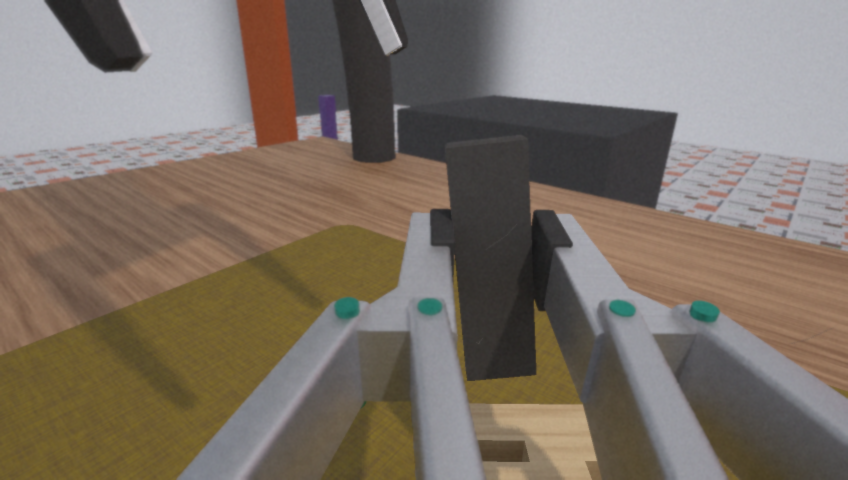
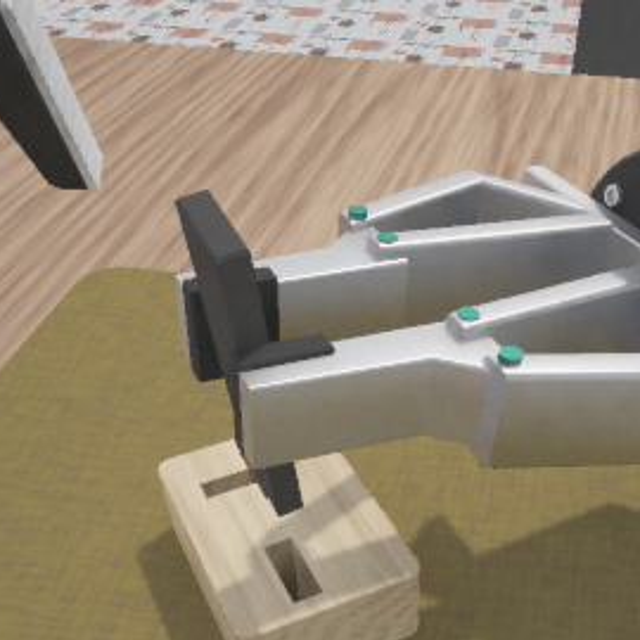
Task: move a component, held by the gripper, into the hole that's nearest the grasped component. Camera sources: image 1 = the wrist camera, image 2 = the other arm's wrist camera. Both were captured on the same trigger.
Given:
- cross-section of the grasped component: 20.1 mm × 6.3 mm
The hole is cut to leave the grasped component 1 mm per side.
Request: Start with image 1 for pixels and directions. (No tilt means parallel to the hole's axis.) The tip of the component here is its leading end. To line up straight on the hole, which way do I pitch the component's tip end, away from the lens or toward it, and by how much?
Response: Away from the lens, 4°
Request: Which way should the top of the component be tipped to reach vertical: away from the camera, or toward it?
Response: toward
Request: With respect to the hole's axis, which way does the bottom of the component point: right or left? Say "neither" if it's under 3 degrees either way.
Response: Right
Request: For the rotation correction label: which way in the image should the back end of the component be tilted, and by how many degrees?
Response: Right, 8°
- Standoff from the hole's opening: 30.2 mm
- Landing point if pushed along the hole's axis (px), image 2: (287, 570)
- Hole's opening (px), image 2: (292, 569)
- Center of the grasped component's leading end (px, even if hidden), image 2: (275, 484)
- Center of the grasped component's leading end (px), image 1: (500, 373)
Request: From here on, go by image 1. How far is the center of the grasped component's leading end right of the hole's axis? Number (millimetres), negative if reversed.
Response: -0.1
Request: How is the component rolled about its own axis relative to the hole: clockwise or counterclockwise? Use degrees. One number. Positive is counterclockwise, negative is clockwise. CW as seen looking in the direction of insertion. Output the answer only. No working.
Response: 0
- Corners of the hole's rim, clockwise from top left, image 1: (457, 439), (524, 440), (530, 462), (459, 461)
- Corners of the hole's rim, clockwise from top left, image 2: (262, 547), (291, 537), (323, 592), (293, 603)
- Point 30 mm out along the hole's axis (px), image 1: (500, 376)
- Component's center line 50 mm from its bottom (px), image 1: (489, 210)
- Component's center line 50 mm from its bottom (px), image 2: (232, 311)
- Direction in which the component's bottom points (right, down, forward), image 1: [0.11, 0.94, 0.31]
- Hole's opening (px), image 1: (492, 450)
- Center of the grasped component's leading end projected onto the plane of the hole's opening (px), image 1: (492, 447)
